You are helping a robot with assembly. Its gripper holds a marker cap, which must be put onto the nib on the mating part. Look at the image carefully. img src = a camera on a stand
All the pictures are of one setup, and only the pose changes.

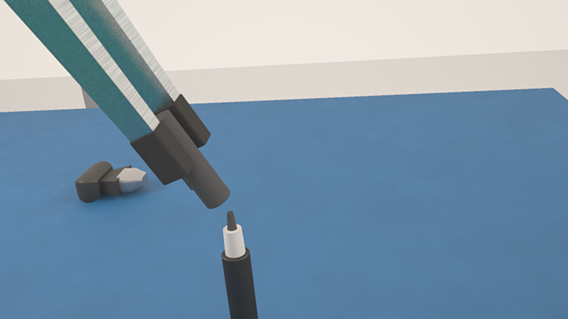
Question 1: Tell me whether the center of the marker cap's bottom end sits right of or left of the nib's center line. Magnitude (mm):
left, 4.4 mm
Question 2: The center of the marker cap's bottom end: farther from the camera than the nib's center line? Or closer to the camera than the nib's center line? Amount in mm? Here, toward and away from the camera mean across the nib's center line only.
farther, 6.8 mm
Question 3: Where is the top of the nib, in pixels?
[230, 212]
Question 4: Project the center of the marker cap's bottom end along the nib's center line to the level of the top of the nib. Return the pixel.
[219, 207]

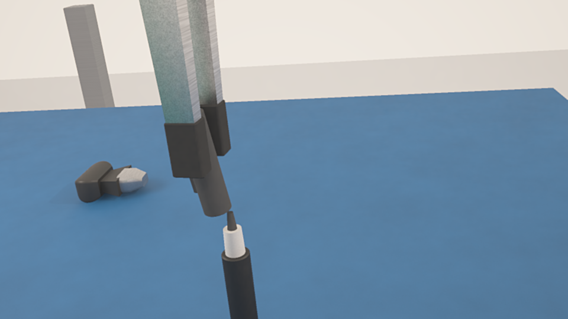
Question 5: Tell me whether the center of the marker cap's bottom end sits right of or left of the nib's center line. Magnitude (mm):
left, 5.5 mm
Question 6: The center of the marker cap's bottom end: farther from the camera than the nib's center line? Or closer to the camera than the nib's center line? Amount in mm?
farther, 2.6 mm
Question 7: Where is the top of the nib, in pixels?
[230, 212]
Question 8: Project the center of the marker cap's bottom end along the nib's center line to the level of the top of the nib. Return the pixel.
[218, 211]
